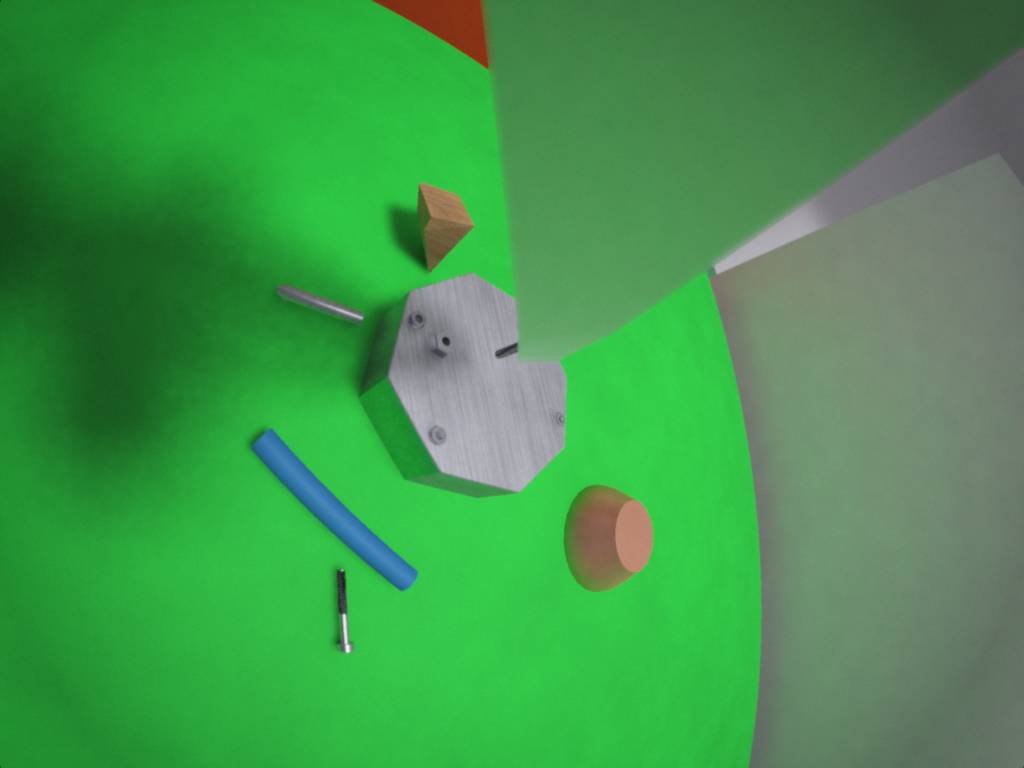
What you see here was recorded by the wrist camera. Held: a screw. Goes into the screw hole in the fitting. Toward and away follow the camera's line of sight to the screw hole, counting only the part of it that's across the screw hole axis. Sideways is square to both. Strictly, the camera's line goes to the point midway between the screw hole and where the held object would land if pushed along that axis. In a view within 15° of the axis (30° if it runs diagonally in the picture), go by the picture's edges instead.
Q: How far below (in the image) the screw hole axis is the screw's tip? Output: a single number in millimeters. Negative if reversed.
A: 12.2
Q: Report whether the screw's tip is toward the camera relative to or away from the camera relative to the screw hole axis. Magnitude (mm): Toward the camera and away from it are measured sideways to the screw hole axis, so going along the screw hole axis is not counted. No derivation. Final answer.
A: away, 7.2 mm
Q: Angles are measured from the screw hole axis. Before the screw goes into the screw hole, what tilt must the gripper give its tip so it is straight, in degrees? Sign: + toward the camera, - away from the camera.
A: +8°
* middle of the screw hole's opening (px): (446, 341)
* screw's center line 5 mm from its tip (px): (507, 351)
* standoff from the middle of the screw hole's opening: 10.2 mm
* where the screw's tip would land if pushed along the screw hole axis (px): (478, 365)
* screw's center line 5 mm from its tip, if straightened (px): (508, 349)
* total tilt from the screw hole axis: 9 degrees
